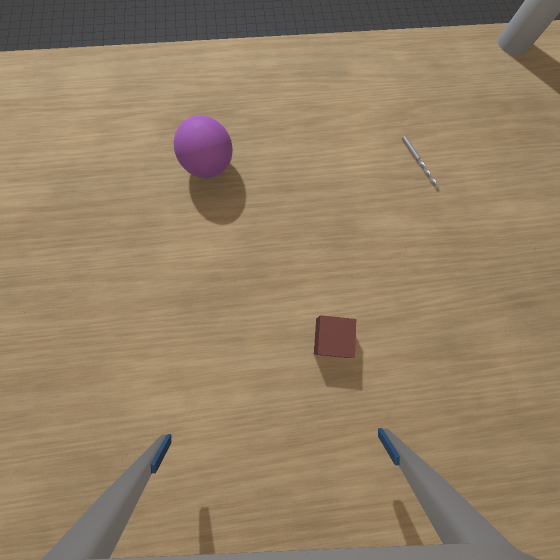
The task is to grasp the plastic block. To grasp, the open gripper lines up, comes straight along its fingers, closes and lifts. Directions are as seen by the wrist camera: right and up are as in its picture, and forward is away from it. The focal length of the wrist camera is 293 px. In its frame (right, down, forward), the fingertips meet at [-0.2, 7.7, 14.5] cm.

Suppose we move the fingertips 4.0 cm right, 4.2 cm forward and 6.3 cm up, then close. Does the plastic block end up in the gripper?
No.
